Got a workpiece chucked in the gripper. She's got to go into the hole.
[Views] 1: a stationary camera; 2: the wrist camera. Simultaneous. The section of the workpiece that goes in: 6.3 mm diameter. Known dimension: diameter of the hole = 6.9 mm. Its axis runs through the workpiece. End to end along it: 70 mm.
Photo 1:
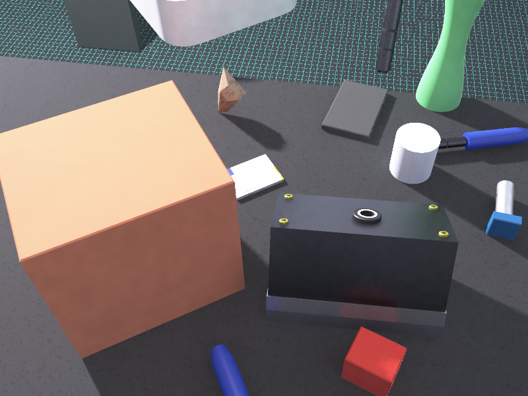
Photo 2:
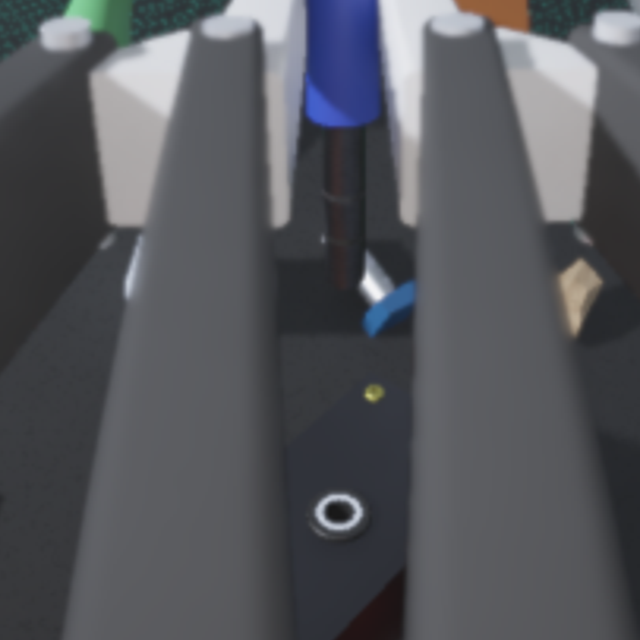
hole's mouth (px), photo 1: [367, 213]
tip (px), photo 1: [382, 72]
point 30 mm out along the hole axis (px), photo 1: [374, 153]
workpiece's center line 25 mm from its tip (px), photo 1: [393, 9]
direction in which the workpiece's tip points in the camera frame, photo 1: [-0.11, 0.93, 0.34]
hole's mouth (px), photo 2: [339, 511]
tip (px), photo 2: [345, 282]
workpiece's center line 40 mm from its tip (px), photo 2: [343, 46]
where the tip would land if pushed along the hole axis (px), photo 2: [346, 520]
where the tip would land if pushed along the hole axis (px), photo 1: [365, 215]
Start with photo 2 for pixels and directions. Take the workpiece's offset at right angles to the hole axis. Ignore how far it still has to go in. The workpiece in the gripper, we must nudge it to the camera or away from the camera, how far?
Away from the camera, 2 mm.
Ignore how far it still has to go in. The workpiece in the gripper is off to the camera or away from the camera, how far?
To the camera, 2 mm.
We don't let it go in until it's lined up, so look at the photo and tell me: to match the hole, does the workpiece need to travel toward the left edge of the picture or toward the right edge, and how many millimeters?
Toward the left edge, 1 mm
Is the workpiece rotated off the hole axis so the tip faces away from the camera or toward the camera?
toward
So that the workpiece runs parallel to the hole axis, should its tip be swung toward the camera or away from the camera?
away
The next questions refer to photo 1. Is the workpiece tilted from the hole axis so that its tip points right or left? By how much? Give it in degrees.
left, 4 degrees
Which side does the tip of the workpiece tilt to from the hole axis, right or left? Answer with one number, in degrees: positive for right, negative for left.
-4
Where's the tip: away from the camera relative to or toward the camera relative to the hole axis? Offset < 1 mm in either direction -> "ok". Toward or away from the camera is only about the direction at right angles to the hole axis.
toward
